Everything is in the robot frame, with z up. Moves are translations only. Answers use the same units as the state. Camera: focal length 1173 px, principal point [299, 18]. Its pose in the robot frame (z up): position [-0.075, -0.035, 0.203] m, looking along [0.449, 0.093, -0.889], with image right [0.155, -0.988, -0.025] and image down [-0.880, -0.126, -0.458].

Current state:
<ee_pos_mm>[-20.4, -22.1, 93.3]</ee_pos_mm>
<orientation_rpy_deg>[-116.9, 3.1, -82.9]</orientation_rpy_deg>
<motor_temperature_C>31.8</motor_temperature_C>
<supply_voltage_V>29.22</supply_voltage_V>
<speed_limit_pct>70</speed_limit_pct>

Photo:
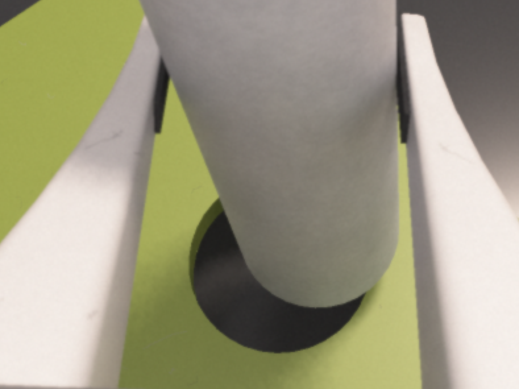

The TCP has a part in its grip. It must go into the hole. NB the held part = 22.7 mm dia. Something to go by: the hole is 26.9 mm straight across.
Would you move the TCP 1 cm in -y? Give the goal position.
[-20.4, -32.1, 93.3]
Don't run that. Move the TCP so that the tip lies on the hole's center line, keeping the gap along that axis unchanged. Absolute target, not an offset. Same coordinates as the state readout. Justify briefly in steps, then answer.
Now at [-20.4, -22.1, 93.3]
Move by [-2.9, 5.5, 0.0]
x: -20.4 - 2.9 = -23.3
y: -22.1 + 5.5 = -16.6
z: 93.3 + 0.0 = 93.3
Final answer: [-23.3, -16.6, 93.3]
